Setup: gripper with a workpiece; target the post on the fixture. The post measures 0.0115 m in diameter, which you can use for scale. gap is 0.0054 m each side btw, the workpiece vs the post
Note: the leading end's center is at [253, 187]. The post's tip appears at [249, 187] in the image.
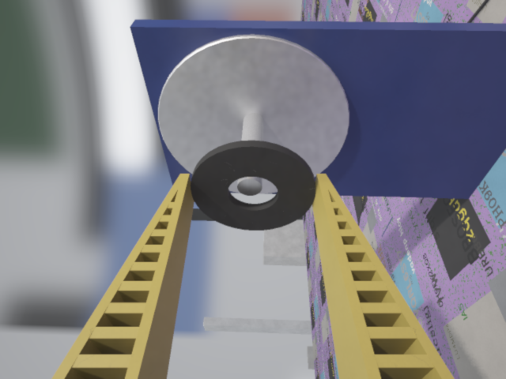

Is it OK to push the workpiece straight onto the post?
Yes. It's lined up and straight, so slide it straight on.
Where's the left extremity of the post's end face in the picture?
[237, 187]
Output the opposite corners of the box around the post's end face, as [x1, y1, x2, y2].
[237, 179, 261, 195]
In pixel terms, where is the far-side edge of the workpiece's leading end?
[251, 223]
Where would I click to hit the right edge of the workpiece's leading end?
[314, 191]
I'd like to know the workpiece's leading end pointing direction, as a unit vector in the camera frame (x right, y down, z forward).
[0.04, -0.74, 0.67]
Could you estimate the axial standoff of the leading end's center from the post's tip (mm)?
3 mm
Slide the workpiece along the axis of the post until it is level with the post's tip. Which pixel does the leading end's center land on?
[253, 182]
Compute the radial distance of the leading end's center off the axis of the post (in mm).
4 mm
